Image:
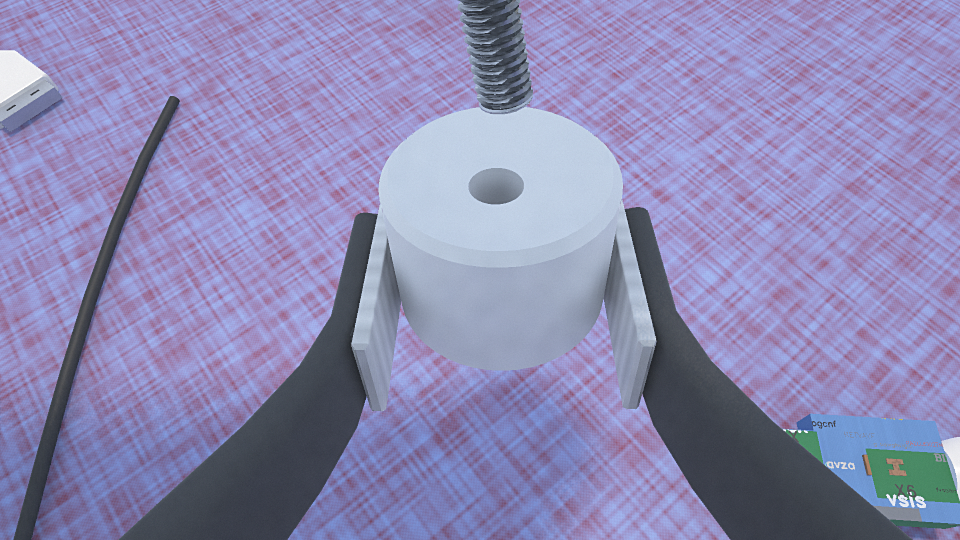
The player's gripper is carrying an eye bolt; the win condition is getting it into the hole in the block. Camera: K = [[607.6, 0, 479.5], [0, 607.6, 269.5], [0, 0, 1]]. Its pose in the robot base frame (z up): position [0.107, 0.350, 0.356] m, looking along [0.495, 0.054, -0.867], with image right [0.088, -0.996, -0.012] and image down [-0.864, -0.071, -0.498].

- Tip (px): (506, 101)
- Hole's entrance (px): (496, 185)
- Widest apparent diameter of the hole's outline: 56 px
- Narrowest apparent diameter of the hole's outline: 36 px
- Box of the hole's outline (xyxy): [468, 167, 524, 204]
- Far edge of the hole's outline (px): (496, 167)
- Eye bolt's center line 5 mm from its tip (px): (496, 46)
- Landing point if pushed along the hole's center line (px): (506, 203)
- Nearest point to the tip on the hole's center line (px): (493, 83)

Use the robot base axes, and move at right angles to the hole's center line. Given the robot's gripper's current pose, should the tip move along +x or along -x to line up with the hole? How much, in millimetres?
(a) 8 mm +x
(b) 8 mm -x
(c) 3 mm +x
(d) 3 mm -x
c

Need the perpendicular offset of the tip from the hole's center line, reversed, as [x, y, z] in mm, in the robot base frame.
[2.7, 1.3, -0.6]

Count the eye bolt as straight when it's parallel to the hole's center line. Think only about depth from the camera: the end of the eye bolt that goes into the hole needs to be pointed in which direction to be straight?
Away from the camera

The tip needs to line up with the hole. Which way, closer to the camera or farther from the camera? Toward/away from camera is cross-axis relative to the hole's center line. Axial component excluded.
Farther

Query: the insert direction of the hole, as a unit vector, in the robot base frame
[-0.20, -0.04, -0.98]

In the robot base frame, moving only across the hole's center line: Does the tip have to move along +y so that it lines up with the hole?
Yes

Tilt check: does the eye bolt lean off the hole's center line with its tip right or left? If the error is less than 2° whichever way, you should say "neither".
Right

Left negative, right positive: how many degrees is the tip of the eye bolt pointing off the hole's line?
9°

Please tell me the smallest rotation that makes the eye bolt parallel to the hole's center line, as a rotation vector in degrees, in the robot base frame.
[9, -5, -2]
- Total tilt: 10°
